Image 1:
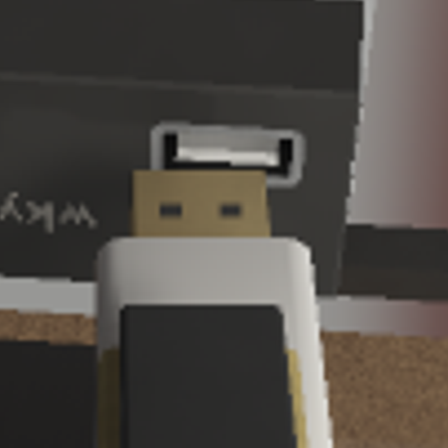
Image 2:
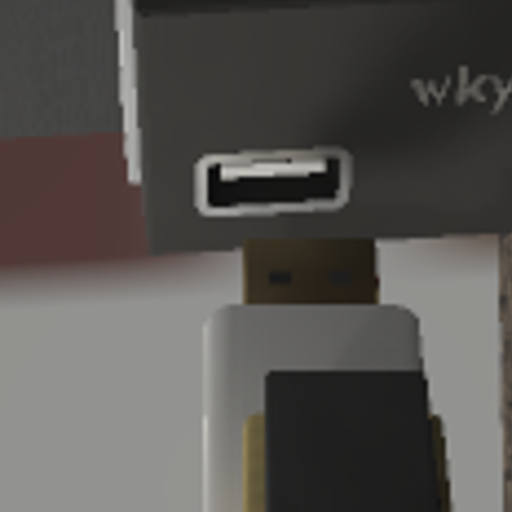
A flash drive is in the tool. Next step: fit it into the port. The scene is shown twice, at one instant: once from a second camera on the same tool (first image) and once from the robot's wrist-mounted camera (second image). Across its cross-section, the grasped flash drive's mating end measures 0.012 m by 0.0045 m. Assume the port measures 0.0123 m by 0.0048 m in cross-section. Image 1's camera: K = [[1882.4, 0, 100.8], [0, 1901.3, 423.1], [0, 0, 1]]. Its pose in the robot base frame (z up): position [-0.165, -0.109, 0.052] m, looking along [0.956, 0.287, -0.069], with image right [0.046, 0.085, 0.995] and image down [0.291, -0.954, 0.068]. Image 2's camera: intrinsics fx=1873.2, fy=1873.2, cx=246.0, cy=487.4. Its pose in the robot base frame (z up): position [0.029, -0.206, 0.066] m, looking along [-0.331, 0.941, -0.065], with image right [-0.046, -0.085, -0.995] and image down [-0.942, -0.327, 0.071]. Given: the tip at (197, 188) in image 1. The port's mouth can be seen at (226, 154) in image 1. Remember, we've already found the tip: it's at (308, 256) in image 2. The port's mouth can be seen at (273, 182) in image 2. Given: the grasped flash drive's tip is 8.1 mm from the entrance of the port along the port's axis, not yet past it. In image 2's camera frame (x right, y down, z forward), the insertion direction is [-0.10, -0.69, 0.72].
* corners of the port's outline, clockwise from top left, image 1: (162, 131), (293, 138), (290, 178), (161, 170)
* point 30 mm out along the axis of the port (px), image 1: (207, 392)
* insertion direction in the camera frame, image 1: [0.10, -0.75, 0.65]
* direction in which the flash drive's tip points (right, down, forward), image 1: [0.00, -0.72, 0.69]
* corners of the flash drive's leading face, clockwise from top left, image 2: (242, 237), (375, 237), (373, 275), (242, 275)
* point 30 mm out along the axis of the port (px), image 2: (312, 391)
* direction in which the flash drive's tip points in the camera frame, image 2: [0.00, -0.72, 0.69]
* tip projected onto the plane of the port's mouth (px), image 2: (298, 205)
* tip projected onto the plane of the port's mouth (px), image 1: (202, 130)
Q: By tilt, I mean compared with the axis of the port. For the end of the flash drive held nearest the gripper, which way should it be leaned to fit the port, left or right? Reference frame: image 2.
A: right
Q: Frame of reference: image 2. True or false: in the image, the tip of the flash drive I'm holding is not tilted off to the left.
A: True
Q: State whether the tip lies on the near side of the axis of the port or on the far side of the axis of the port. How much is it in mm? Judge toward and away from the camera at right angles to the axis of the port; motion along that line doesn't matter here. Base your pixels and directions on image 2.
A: far side, 3.1 mm
